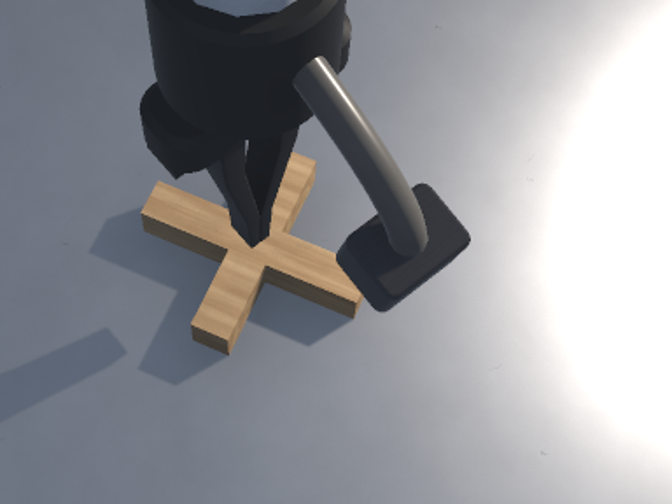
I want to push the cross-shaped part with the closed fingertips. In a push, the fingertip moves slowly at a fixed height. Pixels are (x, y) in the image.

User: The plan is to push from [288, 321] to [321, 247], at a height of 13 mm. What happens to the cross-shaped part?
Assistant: It slides, and turns counterclockwise by about 30° (seen from above).
